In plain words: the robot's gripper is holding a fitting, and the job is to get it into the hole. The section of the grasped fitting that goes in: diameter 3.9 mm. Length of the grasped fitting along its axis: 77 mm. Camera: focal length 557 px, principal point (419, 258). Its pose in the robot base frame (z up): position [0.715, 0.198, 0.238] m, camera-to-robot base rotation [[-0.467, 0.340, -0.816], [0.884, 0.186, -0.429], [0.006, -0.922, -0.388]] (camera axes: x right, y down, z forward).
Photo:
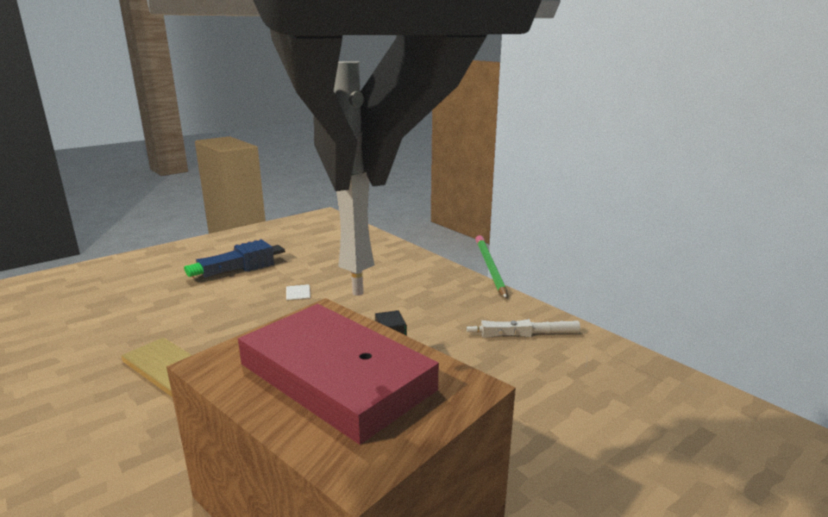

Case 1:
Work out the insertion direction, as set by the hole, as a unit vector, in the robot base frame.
[0.00, 0.00, -1.00]
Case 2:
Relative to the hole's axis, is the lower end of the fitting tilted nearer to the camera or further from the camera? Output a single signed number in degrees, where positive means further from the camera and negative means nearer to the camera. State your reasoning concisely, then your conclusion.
If it were straight, the fitting would be seen about 64° from end-on
It's seen about 65° from end-on
Its tail end leans 65 - 64 = 1° further from the camera, so its lower end points nearer to the camera
So: -1
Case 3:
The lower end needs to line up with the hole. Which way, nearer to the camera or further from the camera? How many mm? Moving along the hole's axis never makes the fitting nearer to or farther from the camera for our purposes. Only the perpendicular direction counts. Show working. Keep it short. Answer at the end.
Lower end at (358, 293), hole at (365, 356)
Gap along the axis ≈ 27.2 mm
Pushed straight in, it lands at (360, 358)
Its miss has a component of 2.5 px nearer to the camera
Scale that way ≈ 1.47 px/mm
Offset = 2.5 / 1.47 = 1.7 mm
So: 1.7 mm further
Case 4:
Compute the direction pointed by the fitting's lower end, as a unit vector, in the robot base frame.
[0.01, 0.02, -1.00]
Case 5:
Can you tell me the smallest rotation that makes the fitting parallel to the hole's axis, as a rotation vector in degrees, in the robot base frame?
[-1, 1, 0]
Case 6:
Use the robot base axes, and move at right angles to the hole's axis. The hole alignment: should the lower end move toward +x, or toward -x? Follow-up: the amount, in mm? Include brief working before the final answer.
Move to the right ≈ 1.8 mm, along [-0.56, 0.83, 0.00]
Move further from the camera ≈ 1.7 mm, along [-0.83, -0.56, 0.00]
x: 1.8 × -0.56 + 1.7 × -0.83 = -2.4 mm
So: 2.4 mm -x
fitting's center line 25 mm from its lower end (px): (354, 226)
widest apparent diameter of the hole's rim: 12 px
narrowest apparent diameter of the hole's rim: 7 px
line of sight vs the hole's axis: 57 deg
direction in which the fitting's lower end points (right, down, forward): [0.01, 0.93, 0.37]
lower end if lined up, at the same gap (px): (363, 291)
